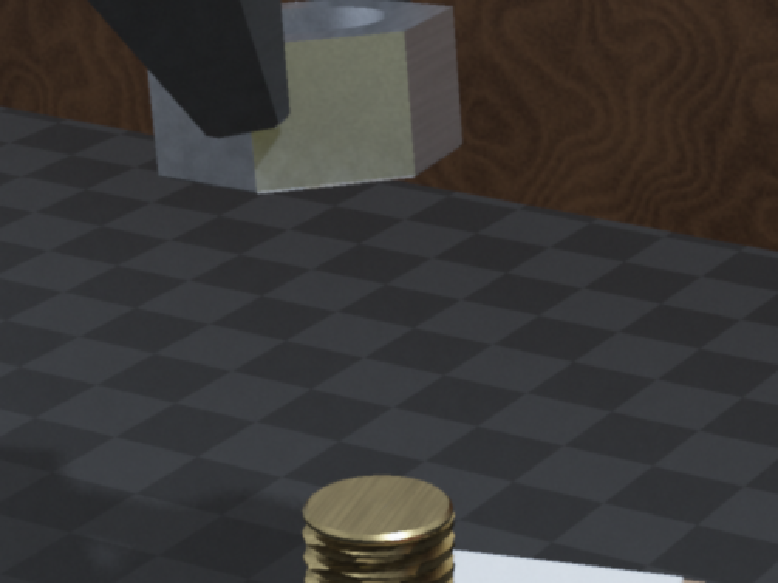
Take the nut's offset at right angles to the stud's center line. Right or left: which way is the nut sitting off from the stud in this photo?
left
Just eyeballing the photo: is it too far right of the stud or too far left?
It's too far left.
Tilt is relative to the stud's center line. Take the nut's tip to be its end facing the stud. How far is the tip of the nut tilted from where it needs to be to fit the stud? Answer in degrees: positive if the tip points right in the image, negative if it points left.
+3°
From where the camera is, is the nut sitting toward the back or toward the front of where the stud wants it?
front
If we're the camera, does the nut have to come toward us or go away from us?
away from us
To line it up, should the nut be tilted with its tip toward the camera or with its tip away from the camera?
Tilt it 7° with its tip away from the camera.
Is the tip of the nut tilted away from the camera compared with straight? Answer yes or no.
no
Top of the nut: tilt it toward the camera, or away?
Toward
